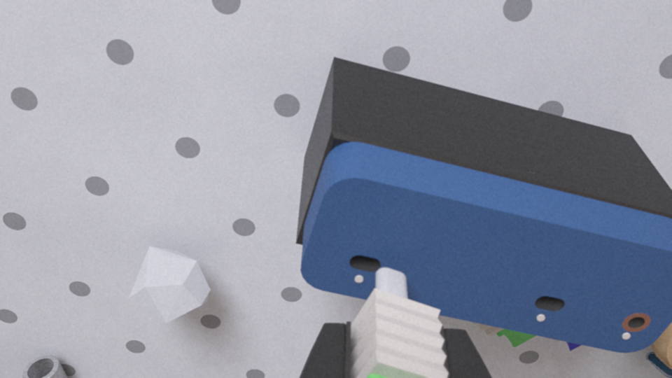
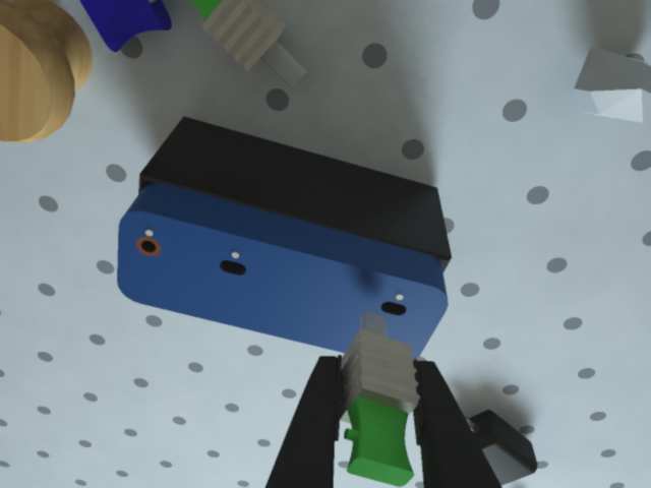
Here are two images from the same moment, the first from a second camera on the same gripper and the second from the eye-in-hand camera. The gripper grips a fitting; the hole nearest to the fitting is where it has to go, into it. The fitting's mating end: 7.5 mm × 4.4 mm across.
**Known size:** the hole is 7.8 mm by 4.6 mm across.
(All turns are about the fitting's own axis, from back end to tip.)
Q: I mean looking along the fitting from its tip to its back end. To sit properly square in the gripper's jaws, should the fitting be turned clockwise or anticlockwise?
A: clockwise
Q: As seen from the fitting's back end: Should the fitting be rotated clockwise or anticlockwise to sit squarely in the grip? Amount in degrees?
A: anticlockwise, 21°
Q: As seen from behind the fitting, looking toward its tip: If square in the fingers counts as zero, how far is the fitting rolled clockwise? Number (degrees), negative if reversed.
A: +21
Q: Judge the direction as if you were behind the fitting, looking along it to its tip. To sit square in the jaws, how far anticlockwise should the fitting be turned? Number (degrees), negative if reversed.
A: +21
